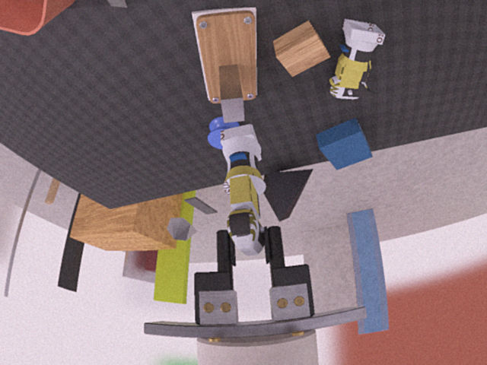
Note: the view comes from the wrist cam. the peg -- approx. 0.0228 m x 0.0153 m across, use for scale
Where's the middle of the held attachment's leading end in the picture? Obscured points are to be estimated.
(241, 140)

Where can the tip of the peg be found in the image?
(233, 110)

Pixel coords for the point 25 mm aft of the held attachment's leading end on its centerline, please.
(243, 172)

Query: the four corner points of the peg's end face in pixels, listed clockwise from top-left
(220, 100), (243, 97), (244, 120), (224, 123)

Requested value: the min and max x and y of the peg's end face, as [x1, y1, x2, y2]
[220, 97, 244, 123]

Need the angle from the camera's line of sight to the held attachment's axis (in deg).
50.3

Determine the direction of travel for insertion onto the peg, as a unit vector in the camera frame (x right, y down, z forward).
[-0.11, -0.86, 0.49]

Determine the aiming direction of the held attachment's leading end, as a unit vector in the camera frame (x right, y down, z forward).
[-0.06, -0.87, 0.49]

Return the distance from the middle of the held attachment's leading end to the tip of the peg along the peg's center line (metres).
0.0252

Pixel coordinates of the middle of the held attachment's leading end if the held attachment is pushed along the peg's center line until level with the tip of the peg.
(237, 114)

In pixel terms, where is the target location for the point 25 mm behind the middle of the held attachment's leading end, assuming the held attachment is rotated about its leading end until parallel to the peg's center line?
(245, 172)

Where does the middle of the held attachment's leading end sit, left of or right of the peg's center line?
Right

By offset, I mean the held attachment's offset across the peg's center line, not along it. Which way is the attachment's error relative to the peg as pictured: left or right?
Right

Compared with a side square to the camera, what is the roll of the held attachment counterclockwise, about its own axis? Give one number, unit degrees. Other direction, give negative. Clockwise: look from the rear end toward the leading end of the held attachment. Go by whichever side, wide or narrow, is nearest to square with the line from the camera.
11.7

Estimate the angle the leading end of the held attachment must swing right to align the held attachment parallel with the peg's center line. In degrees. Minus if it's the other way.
-2.5

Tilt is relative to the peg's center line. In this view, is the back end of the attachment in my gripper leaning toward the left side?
Yes

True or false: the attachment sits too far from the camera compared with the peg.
True

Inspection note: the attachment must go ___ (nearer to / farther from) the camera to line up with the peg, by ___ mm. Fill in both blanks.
Nearer to, 4.2 mm

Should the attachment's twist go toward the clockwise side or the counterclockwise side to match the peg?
clockwise

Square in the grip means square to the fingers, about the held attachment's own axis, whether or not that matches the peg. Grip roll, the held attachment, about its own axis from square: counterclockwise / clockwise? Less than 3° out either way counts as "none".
Counterclockwise
